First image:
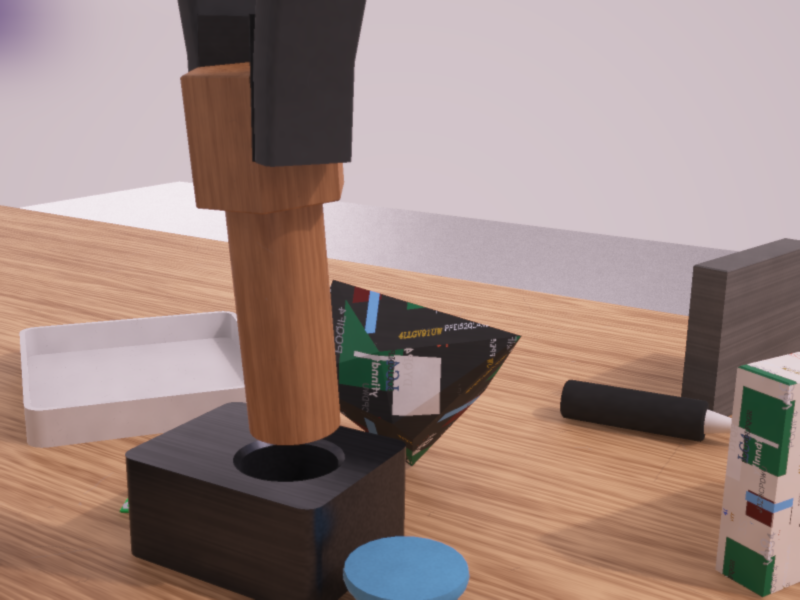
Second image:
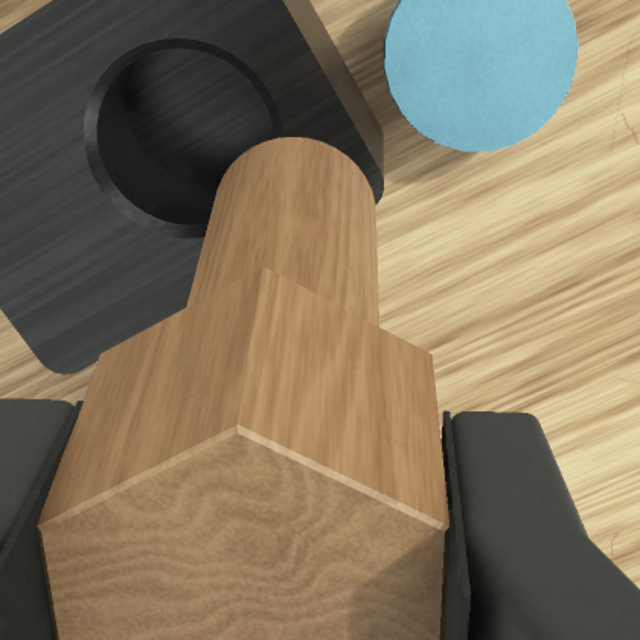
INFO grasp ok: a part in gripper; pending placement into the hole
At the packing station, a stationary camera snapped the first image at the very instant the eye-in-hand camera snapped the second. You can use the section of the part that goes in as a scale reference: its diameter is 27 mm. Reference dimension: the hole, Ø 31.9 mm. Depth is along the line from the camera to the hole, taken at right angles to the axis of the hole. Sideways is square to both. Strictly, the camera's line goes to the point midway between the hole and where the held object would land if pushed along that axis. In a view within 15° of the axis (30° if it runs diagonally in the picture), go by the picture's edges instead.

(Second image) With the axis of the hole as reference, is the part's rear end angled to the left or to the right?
Right
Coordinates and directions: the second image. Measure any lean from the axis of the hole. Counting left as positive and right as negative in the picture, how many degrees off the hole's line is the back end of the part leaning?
-3°
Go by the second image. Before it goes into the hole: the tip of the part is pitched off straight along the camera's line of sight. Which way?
Toward the lens
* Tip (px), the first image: x=295, y=424
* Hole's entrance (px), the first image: x=289, y=457
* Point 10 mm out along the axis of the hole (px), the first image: x=288, y=428
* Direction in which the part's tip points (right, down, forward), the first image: [0.05, 0.95, 0.32]
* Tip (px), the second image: x=295, y=215
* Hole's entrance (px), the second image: x=183, y=142
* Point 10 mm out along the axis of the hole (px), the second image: x=175, y=156
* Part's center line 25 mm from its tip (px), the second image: x=288, y=278
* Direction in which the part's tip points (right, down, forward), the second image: [-0.01, -0.53, 0.85]
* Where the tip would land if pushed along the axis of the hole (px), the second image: x=302, y=182
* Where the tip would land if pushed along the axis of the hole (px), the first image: x=296, y=487
